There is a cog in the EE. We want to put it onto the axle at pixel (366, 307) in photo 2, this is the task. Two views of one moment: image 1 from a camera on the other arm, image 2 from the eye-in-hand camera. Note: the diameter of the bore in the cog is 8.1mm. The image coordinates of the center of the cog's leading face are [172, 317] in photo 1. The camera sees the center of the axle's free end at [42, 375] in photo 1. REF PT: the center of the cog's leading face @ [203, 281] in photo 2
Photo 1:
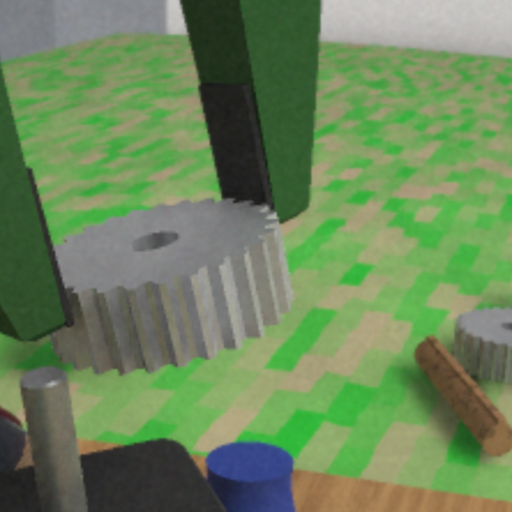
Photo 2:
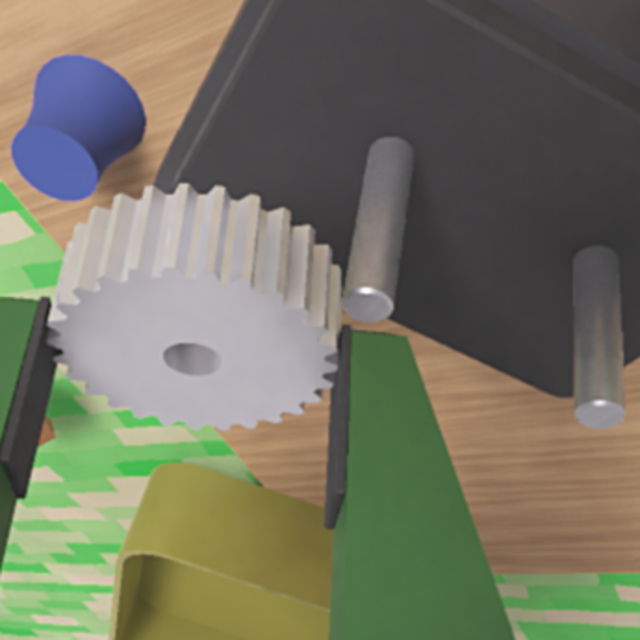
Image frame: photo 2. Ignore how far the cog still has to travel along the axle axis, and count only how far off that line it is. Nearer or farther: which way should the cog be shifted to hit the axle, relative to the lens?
Farther
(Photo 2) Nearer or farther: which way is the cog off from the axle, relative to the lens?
Nearer
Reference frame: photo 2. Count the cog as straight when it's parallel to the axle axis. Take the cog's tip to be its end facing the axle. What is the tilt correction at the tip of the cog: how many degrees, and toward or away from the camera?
3° away from the camera
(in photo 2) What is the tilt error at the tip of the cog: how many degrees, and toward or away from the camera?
3° toward the camera
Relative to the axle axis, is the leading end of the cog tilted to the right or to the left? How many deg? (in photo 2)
Left, 7°
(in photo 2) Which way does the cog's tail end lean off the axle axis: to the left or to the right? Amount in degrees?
Right, 7°
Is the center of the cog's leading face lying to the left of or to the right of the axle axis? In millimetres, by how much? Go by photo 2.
Left, 23.7 mm
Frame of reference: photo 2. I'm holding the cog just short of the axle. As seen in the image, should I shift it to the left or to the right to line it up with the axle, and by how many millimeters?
To the right, 23.7 mm
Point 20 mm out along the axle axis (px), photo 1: [23, 251]
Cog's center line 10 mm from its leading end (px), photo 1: [158, 260]
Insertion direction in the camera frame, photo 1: [0.08, 0.84, 0.54]
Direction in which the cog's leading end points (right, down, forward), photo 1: [0.20, 0.81, 0.55]
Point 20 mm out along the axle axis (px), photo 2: [348, 422]
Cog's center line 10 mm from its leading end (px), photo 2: [195, 339]
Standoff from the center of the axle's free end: 2.6 mm
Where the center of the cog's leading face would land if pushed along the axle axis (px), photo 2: [207, 268]
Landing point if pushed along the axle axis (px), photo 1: [173, 332]
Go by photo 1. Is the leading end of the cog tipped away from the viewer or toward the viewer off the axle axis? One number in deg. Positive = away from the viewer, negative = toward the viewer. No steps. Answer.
+1
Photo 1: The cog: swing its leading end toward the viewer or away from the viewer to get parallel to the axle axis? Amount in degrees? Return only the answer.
Toward, 1°
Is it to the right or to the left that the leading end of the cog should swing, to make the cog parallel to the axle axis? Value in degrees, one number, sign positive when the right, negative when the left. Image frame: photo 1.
-7
